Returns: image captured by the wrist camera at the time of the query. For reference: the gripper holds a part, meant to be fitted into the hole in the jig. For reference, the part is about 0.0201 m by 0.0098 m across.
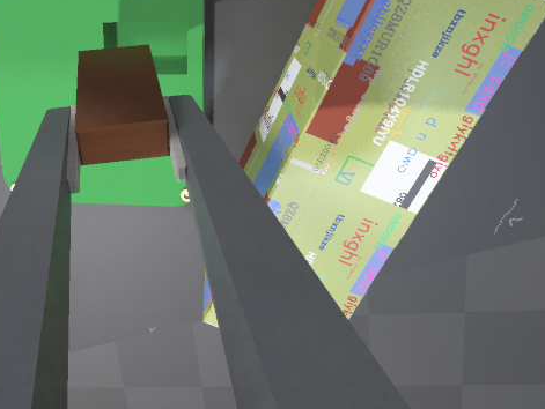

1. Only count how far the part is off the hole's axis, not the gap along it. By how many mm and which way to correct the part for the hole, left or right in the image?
5.8 mm right

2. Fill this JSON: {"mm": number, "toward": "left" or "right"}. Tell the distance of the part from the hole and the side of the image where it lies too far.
{"mm": 5.8, "toward": "left"}

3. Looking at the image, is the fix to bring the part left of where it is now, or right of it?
The fix is to bring it right.

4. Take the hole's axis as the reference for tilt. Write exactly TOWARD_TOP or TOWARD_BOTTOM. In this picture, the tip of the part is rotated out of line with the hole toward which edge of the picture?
TOWARD_TOP

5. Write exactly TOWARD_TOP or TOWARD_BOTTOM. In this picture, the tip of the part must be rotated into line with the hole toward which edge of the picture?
TOWARD_BOTTOM

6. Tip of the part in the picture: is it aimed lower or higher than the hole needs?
higher

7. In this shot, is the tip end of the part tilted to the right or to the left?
It's tilted to the left.
